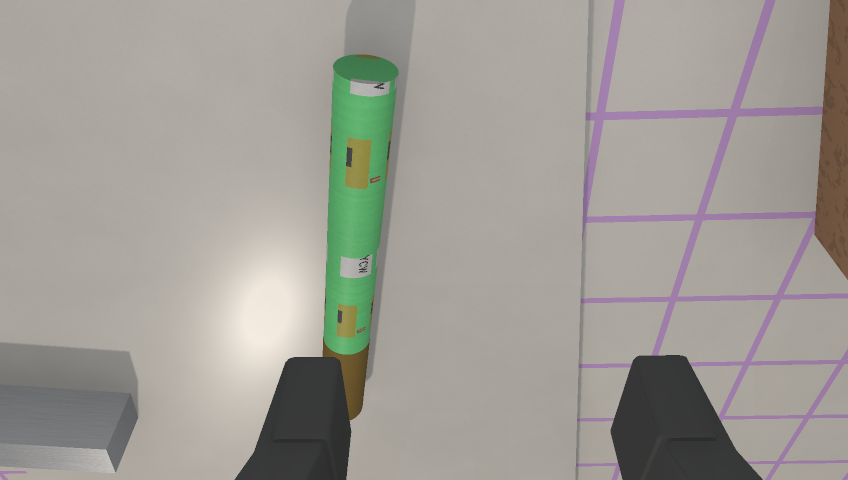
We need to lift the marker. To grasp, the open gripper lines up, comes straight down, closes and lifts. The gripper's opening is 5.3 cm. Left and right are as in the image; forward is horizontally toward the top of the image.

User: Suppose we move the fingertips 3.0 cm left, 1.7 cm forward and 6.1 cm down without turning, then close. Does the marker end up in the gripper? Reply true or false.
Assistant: false

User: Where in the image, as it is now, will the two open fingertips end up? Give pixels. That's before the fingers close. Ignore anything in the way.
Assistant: (246, 153) and (458, 151)
